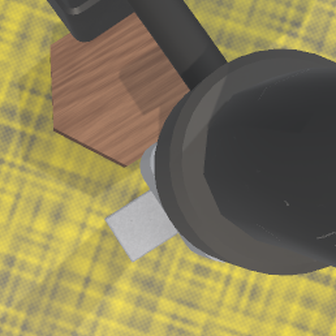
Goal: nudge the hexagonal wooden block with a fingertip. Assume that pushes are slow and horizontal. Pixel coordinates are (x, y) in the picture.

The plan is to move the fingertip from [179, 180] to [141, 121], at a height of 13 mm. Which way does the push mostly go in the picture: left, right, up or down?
up

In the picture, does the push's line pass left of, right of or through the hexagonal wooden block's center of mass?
Through it

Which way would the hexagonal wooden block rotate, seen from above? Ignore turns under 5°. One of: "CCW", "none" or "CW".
none
